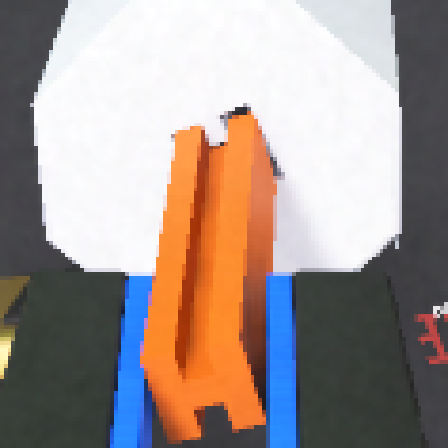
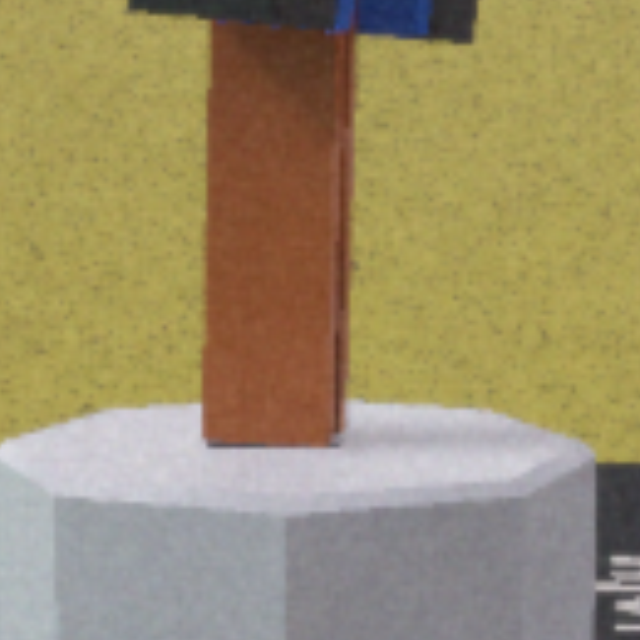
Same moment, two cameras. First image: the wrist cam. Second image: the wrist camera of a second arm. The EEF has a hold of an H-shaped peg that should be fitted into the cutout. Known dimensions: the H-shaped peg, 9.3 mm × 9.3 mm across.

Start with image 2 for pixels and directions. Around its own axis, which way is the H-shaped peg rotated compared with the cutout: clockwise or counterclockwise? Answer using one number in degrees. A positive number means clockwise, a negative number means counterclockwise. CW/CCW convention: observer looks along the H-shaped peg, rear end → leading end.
10
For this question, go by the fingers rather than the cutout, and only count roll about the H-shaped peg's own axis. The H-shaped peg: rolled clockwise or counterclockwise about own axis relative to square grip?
counterclockwise
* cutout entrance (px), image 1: (226, 156)
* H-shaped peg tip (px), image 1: (226, 157)
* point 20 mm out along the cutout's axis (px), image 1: (217, 241)
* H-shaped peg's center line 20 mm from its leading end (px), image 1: (218, 246)
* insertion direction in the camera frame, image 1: [0.04, -0.39, 0.92]
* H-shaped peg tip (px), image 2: (275, 433)
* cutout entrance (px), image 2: (276, 437)
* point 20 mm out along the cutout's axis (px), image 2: (276, 169)
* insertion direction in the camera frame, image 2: [0.00, 0.99, 0.13]
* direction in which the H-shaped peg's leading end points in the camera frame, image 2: [-0.03, 0.99, 0.13]
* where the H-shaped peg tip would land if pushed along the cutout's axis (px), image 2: (275, 437)
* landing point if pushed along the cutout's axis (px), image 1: (226, 156)
